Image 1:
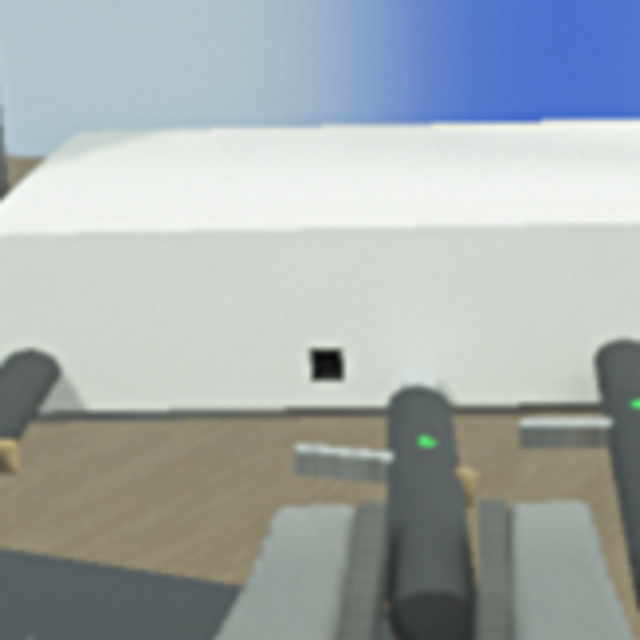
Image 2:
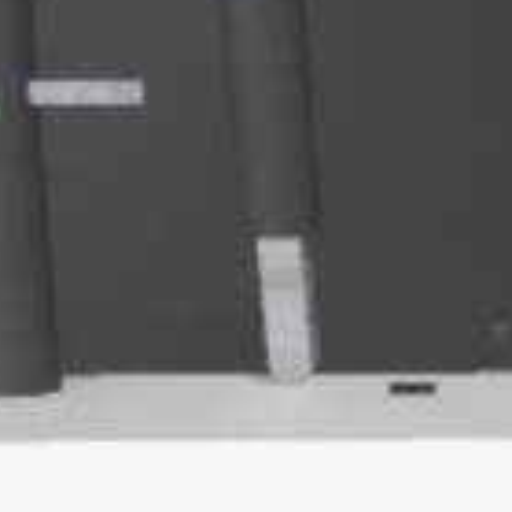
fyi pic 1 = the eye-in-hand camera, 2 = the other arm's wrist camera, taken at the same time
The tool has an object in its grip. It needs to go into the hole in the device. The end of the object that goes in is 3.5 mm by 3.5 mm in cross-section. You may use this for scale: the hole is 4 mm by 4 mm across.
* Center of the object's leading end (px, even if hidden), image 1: [416, 380]
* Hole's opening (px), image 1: [327, 364]
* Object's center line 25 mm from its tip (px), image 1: [421, 438]
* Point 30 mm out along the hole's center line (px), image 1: [304, 457]
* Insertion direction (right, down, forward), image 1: [0.00, -0.36, 0.93]
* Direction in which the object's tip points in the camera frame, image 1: [-0.05, -0.28, 0.96]
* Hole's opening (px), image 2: [412, 388]
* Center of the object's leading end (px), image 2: [296, 379]
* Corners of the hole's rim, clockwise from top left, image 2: [389, 382], [436, 382], [436, 394], [388, 394]
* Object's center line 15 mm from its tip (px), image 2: [280, 206]
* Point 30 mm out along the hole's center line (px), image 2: [408, 18]
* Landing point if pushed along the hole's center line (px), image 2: [296, 383]
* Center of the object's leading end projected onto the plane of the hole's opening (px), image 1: [417, 379]

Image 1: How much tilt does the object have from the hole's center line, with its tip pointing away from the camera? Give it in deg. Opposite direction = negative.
5

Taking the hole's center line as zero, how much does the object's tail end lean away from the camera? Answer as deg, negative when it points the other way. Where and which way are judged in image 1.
-5

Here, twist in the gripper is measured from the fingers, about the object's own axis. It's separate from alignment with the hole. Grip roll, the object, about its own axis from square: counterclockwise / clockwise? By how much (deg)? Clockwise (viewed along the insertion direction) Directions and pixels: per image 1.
Hard to tell from this view: somewhere between 19 degrees clockwise and 13 degrees counterclockwise. I'd look again from closer, or from another side.

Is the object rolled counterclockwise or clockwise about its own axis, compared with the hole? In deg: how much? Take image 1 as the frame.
Unclear from this view: probably between 14 degrees clockwise and 17 degrees counterclockwise. I'd look again from closer, or from another side.

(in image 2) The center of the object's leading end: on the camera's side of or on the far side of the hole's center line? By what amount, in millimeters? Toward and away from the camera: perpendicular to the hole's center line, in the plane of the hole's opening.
2.4 mm to the far side

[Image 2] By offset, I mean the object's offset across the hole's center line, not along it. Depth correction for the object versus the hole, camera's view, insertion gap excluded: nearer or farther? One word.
nearer
